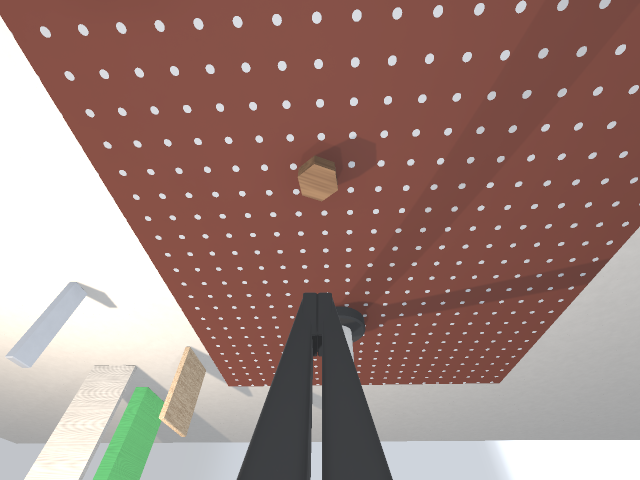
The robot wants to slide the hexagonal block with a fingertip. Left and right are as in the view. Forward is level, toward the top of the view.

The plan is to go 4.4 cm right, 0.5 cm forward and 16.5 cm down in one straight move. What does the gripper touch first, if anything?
Nothing
